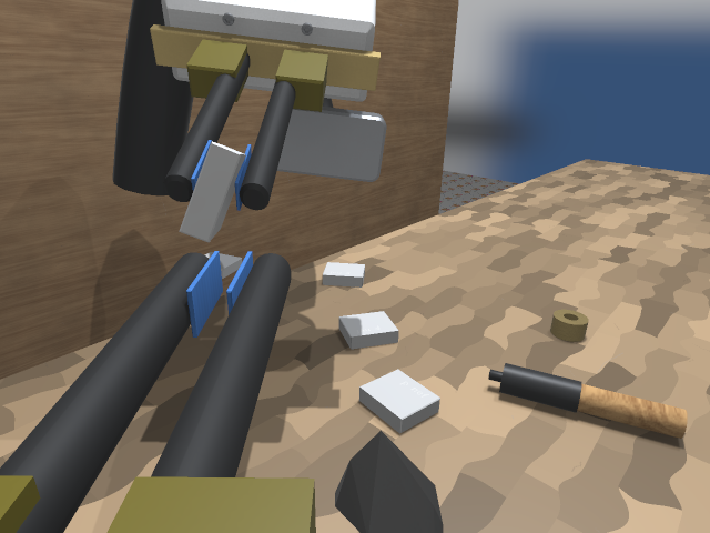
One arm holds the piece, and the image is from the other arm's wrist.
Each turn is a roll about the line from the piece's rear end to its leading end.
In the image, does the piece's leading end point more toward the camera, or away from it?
toward

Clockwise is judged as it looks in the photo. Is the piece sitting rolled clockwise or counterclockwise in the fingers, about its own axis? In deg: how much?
16 deg clockwise
